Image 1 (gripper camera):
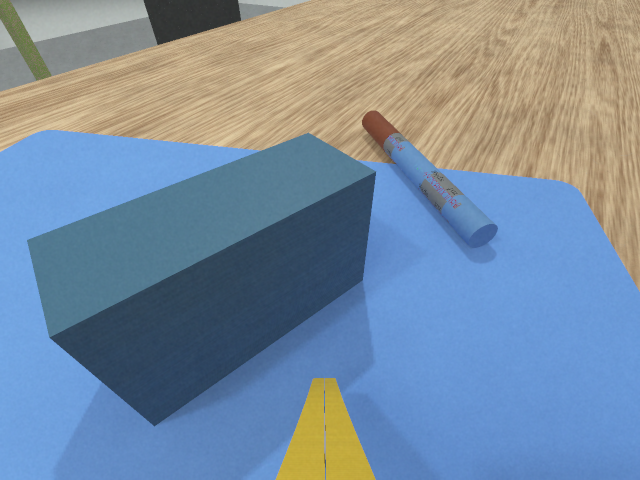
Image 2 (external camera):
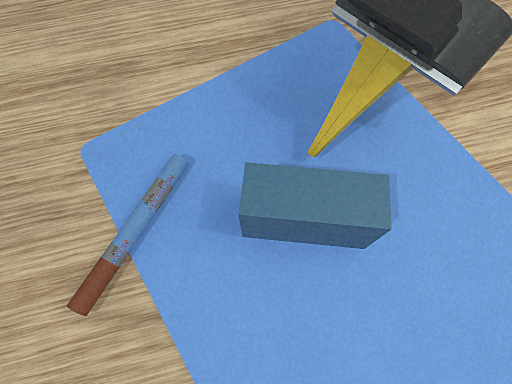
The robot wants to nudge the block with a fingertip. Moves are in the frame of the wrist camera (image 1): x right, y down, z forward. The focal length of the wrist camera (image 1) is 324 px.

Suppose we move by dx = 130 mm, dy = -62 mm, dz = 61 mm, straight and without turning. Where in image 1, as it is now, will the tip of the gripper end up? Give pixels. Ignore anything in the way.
(586, 207)

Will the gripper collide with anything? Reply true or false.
false

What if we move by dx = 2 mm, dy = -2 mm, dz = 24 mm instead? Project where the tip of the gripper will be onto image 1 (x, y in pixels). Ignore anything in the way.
(328, 354)

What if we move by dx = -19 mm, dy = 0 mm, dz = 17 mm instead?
(269, 366)

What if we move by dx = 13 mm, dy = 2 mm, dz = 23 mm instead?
(358, 365)

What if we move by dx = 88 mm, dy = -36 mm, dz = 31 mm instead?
(539, 264)
